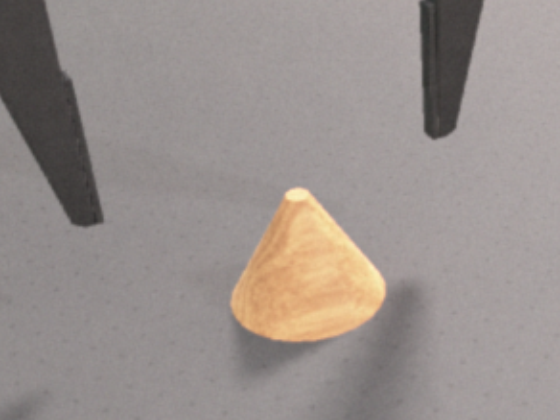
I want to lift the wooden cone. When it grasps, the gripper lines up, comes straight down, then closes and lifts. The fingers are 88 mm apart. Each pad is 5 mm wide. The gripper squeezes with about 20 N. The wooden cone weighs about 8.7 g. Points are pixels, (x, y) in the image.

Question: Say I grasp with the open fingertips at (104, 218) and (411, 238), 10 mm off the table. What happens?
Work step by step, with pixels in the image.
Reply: Way in: clear.
The fingers overlap it by 4 mm from their tips.
They only catch its edge, so the first finger pushes it aside.
Answer: A finger catches its edge, and pushes it aside.
